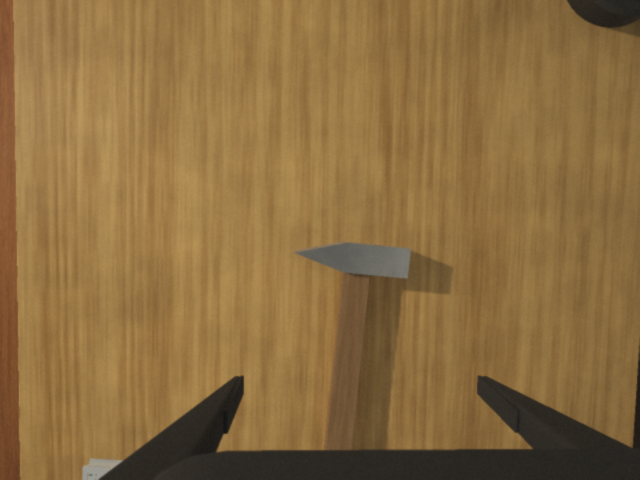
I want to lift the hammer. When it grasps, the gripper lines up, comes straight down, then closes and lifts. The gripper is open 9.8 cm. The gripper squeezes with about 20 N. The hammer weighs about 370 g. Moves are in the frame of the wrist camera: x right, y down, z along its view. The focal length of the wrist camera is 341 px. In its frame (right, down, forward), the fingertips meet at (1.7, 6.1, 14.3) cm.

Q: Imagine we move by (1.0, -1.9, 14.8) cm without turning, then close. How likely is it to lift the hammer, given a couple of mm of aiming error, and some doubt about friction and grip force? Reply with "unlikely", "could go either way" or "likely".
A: likely

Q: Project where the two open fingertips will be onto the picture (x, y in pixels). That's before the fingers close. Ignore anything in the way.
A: (294, 288) and (408, 289)

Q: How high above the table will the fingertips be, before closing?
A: 0.8 cm

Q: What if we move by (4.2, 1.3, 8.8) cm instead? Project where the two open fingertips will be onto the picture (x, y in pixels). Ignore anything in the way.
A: (335, 348) and (479, 348)

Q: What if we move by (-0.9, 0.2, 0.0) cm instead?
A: (223, 388) and (456, 388)

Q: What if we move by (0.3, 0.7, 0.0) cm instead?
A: (252, 402) and (485, 402)

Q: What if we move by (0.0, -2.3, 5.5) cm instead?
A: (265, 303) and (433, 304)

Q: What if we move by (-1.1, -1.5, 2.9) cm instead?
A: (234, 329) and (428, 329)

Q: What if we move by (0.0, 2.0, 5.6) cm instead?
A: (265, 378) and (433, 378)

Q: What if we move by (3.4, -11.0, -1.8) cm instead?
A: (327, 103) and (591, 107)
